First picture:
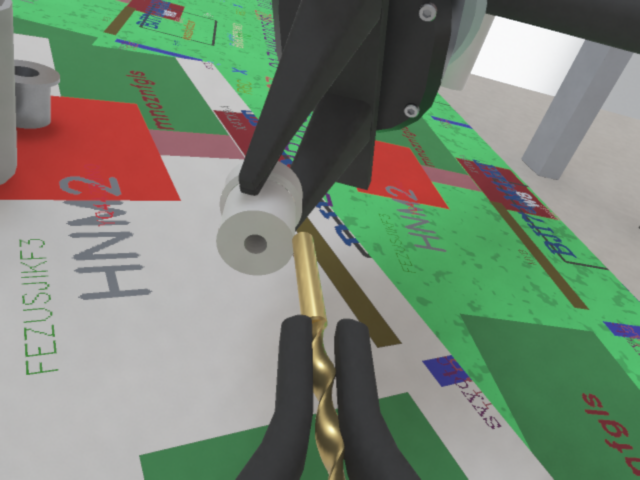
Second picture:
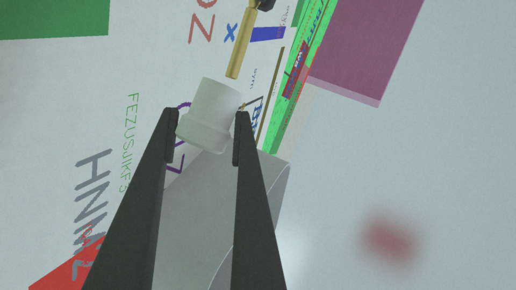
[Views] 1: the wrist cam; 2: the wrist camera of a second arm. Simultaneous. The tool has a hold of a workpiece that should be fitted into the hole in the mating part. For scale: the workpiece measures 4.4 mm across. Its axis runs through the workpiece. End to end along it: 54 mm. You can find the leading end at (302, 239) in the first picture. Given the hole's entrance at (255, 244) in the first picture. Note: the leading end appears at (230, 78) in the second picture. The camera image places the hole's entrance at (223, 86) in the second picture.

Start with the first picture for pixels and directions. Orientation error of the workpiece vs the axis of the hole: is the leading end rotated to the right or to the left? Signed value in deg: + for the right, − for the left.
-6
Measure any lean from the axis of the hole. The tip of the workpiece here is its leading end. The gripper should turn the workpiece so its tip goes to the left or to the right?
So the tip goes to the right.
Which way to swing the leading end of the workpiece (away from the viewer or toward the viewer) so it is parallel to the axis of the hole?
away
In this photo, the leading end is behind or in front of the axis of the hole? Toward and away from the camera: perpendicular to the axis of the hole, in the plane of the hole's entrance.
in front
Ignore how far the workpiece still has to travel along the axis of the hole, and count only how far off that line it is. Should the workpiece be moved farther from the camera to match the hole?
Yes
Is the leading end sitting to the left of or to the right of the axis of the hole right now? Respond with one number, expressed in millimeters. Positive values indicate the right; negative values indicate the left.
9.7
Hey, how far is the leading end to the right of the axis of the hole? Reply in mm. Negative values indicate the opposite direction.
9.7
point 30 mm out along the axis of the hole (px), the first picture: (240, 344)
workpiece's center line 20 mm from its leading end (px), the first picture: (312, 308)
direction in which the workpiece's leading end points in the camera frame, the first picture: [-0.12, -0.61, 0.78]
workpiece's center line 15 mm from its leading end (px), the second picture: (244, 35)
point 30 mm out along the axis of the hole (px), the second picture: (255, 12)
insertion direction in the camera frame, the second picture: [-0.39, 0.92, 0.02]
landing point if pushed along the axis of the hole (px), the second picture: (227, 85)
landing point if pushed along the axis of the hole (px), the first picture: (302, 232)
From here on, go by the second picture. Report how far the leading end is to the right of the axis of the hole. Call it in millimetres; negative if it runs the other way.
1.2
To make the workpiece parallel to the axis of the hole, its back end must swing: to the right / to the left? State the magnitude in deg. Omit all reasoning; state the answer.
6 degrees right
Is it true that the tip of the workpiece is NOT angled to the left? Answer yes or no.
yes
